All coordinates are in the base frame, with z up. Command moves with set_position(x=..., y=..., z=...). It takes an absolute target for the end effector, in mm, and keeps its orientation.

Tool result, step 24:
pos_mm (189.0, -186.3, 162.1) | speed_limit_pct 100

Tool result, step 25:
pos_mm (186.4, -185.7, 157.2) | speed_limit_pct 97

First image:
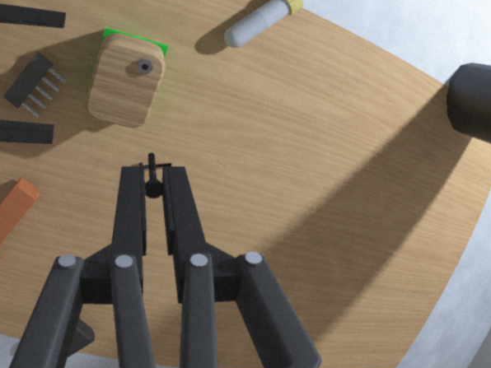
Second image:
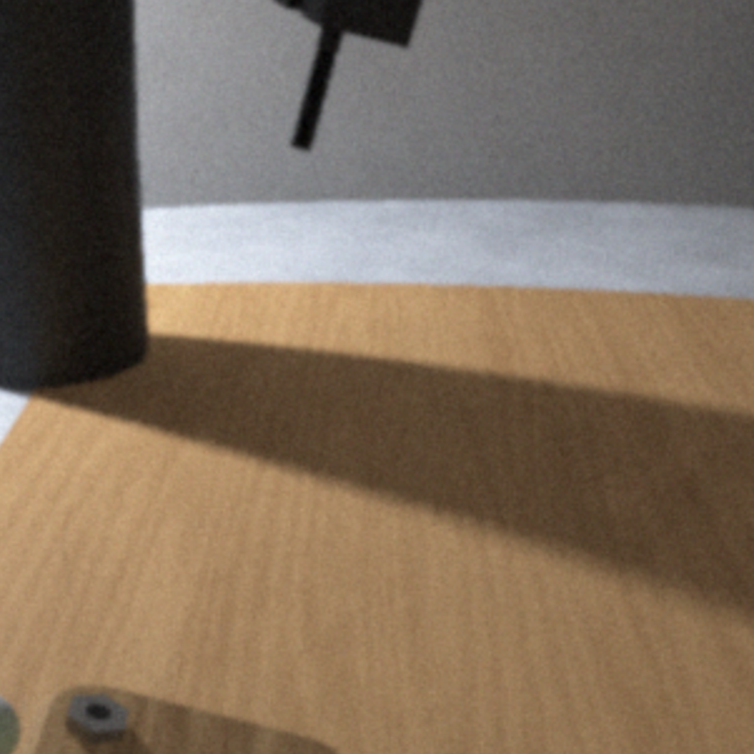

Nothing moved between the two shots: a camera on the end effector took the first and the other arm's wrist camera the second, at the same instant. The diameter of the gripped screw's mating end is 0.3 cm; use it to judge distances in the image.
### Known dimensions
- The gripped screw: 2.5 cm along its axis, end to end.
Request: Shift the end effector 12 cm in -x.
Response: set_position(x=66.4, y=-185.7, z=157.2)
